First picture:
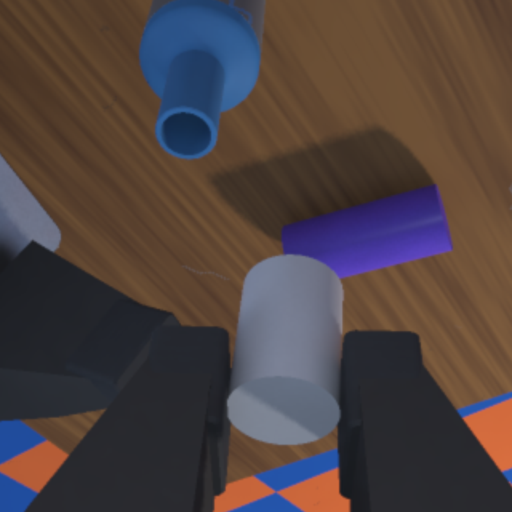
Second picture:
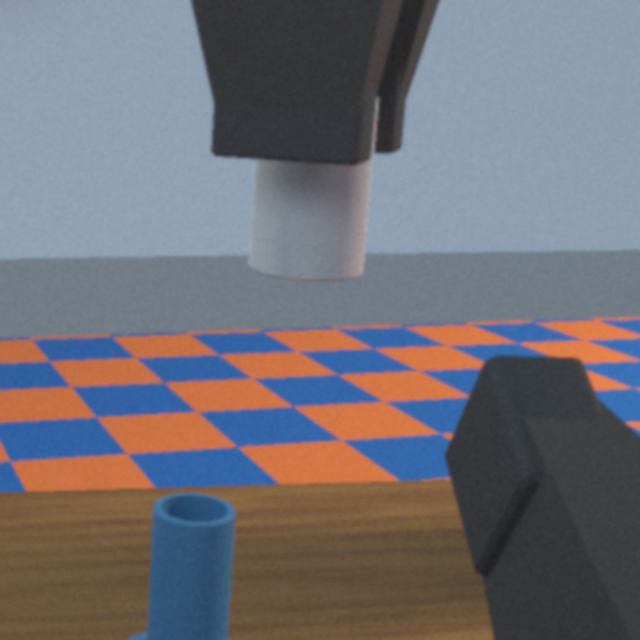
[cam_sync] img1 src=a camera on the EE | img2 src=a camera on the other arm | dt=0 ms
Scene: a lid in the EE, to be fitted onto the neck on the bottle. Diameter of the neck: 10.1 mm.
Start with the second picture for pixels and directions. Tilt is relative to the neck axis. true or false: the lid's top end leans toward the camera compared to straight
true

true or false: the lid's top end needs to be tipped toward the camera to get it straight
false

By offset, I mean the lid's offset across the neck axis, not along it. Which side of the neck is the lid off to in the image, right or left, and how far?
Right, 11.8 mm

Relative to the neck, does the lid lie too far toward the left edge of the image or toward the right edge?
It lies too far toward the right edge.

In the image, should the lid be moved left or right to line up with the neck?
Left

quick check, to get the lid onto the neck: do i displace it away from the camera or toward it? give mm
toward the camera, 15.6 mm
